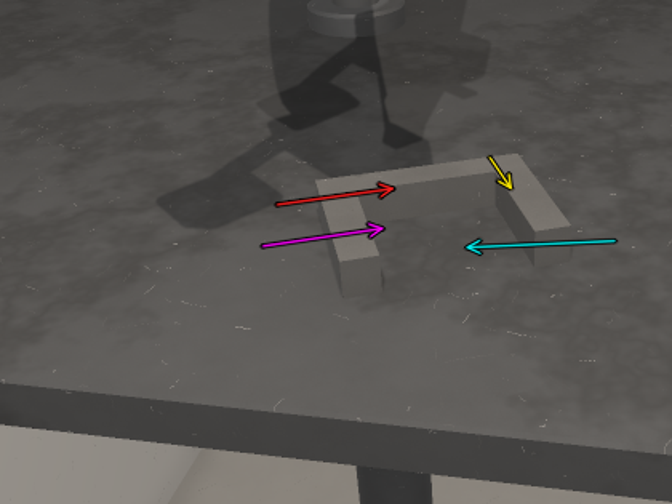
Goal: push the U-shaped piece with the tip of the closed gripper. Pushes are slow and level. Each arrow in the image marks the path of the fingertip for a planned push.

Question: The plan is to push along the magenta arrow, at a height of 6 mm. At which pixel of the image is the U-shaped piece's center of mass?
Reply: (433, 210)

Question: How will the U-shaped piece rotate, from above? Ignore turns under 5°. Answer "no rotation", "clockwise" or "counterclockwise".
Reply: no rotation
